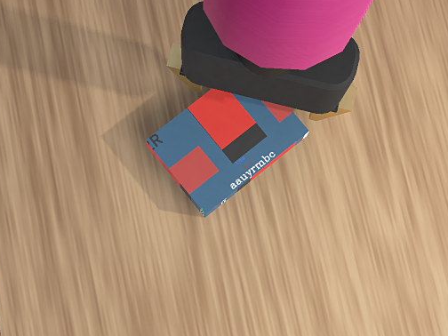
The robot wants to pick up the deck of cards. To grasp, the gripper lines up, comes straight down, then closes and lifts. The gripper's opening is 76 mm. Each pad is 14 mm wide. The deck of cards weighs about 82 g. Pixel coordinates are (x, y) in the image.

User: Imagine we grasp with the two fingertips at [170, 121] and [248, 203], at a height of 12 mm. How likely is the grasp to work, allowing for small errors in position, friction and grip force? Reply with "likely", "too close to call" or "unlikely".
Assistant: too close to call
